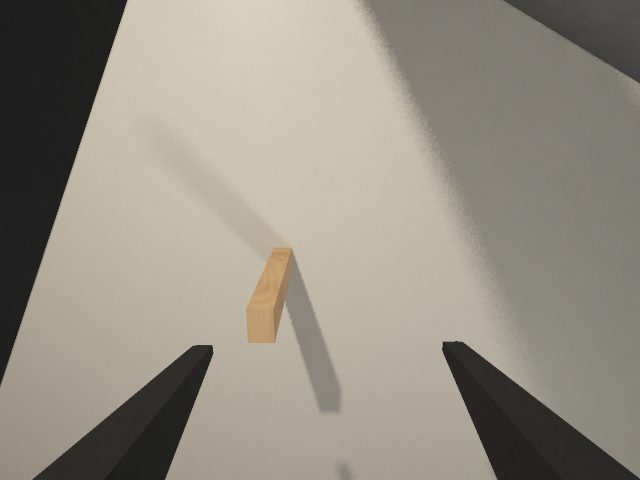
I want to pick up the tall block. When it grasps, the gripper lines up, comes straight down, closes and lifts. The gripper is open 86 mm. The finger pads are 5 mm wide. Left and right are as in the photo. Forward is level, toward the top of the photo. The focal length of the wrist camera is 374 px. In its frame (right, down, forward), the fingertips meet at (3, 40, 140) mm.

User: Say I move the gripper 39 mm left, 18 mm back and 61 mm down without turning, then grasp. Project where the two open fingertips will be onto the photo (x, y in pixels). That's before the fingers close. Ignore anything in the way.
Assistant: (176, 317) and (333, 314)

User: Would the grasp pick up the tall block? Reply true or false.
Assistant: true

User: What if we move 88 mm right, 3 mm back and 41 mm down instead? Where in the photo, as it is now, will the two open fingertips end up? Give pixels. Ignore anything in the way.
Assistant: (418, 308) and (598, 306)

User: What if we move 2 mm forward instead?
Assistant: (212, 343) and (442, 339)

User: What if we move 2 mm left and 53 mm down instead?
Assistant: (238, 293) and (406, 290)

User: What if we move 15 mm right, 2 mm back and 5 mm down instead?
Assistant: (255, 347) and (476, 344)

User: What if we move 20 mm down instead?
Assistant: (226, 323) and (427, 320)

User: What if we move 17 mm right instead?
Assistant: (258, 348) and (488, 345)

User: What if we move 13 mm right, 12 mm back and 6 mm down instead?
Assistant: (252, 368) and (468, 365)

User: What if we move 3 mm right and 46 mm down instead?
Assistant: (245, 299) and (419, 296)
